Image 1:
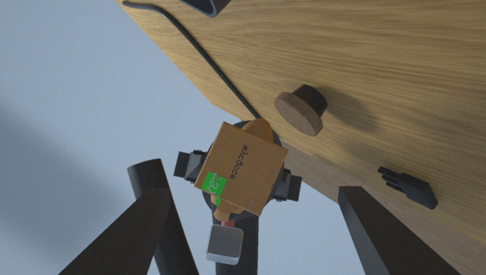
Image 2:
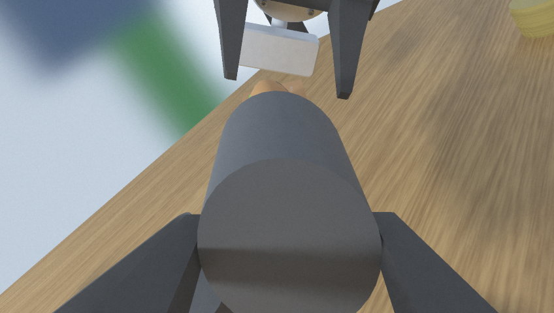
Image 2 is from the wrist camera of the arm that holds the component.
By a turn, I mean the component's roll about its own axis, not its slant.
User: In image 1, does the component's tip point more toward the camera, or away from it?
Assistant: toward
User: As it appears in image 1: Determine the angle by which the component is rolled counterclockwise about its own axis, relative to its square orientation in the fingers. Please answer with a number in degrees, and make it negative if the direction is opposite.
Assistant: -12.2
